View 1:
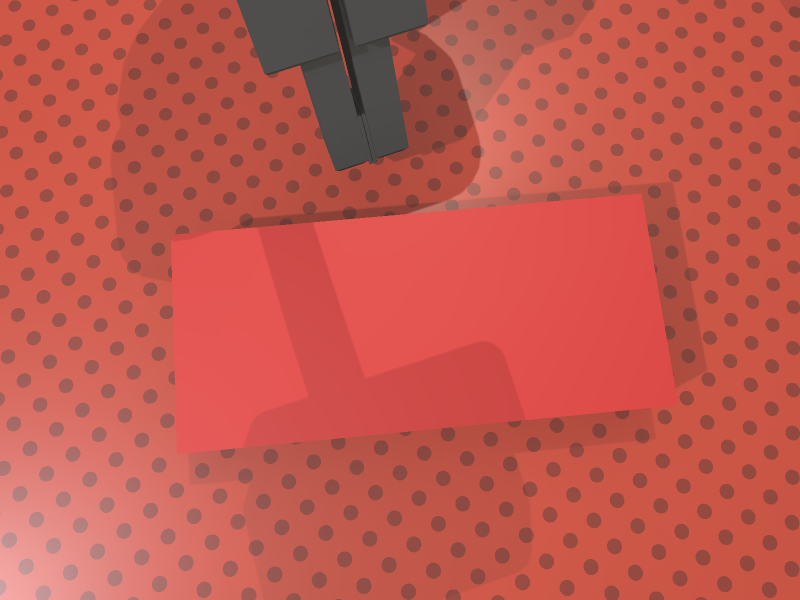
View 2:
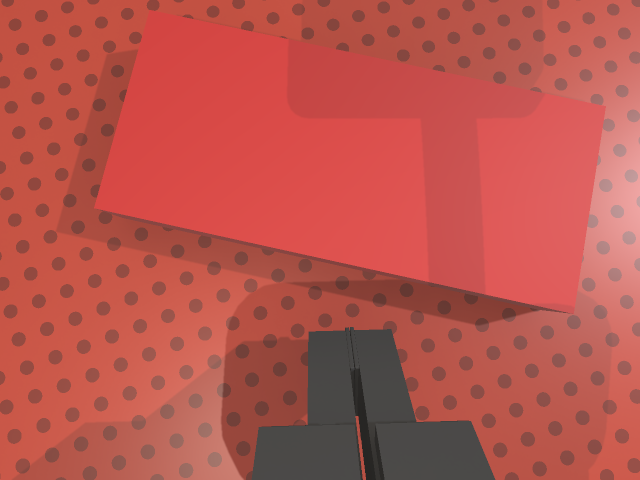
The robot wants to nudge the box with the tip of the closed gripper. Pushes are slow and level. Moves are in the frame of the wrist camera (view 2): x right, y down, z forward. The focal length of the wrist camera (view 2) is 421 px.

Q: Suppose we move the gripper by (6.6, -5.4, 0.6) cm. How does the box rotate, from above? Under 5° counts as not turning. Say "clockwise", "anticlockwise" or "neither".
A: anticlockwise
